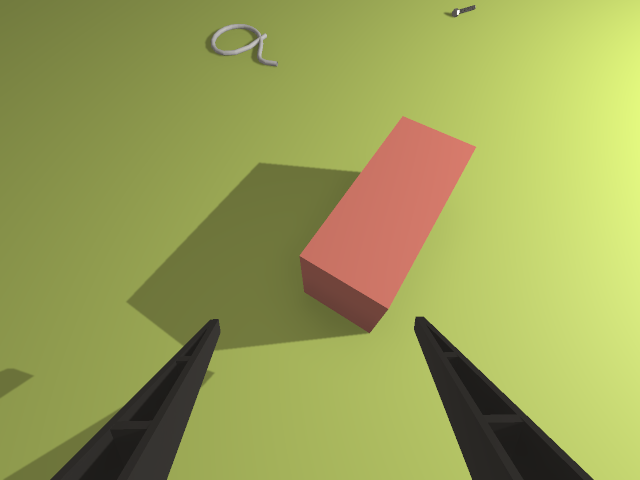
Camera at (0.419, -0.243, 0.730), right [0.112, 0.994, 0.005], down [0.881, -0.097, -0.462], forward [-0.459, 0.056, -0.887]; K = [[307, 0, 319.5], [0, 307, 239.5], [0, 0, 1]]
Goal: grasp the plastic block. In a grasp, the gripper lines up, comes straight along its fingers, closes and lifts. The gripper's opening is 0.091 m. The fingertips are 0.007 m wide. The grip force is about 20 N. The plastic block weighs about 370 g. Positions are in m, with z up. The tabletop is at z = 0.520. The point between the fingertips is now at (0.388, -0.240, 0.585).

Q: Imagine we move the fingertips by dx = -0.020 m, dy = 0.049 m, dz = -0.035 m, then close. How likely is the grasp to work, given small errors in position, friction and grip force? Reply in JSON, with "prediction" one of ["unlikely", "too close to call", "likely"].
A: {"prediction": "unlikely"}

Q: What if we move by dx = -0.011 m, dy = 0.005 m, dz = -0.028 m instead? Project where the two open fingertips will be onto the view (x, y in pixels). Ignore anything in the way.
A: (243, 315) and (403, 312)

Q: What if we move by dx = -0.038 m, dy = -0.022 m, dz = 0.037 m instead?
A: (143, 218) and (364, 216)

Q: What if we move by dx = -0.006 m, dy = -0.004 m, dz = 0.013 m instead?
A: (202, 306) and (410, 303)

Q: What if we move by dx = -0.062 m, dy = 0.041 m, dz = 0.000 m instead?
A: (296, 207) and (457, 205)
